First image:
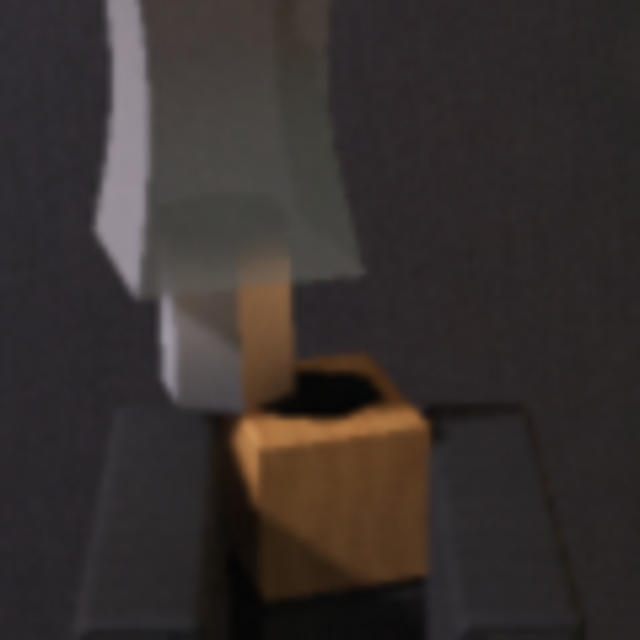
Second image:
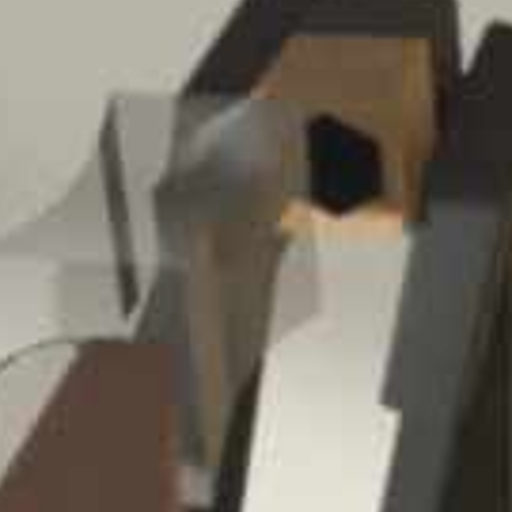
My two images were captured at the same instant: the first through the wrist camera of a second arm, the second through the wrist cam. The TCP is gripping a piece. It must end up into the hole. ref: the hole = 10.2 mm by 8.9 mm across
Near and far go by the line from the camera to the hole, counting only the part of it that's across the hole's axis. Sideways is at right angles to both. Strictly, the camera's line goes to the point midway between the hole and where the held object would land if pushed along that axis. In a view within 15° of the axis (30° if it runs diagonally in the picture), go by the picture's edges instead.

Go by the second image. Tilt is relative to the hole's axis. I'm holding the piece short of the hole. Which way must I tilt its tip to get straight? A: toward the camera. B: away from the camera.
A
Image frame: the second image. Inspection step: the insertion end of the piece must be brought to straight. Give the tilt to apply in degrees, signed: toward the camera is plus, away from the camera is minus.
3°
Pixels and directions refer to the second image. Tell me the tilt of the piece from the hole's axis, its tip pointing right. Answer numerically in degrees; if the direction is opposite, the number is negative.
+1
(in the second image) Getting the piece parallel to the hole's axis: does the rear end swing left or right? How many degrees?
1° right
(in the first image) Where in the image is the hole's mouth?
(316, 394)
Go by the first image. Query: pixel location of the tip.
(228, 391)
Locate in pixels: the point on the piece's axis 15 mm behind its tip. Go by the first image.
(219, 181)
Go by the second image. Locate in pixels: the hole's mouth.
(331, 166)
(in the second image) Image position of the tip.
(259, 148)
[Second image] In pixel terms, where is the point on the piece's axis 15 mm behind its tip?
(197, 232)
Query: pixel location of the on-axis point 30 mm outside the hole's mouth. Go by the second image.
(210, 374)
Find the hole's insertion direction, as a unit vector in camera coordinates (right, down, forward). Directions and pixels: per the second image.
[0.15, -0.46, 0.87]
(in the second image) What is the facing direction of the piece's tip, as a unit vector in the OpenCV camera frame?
[0.14, -0.42, 0.90]
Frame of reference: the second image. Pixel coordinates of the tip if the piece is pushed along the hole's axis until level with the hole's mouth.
(260, 146)
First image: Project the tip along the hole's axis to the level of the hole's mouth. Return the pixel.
(229, 396)
